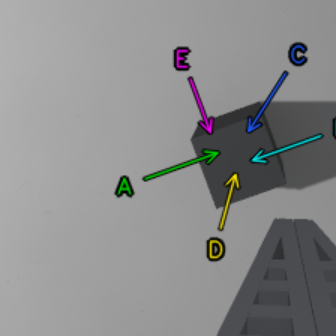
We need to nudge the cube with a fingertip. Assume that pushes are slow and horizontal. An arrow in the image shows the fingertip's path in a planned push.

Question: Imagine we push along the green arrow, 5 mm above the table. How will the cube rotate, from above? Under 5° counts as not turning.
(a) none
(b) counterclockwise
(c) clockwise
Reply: a
